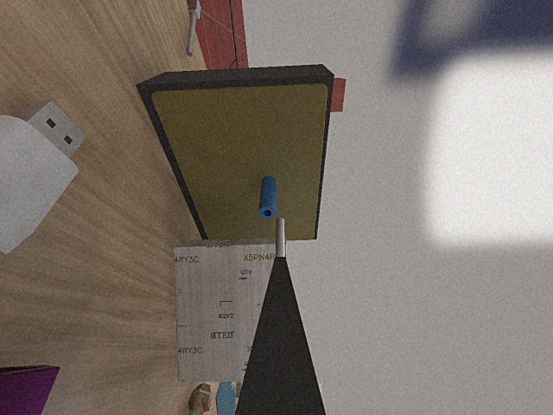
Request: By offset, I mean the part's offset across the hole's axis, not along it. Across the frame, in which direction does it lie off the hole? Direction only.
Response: right

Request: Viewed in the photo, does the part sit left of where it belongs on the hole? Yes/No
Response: No

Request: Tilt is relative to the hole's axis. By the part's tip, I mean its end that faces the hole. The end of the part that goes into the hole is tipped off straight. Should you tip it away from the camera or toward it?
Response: away

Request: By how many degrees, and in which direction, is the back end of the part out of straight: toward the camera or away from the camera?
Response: 5°, away from the camera
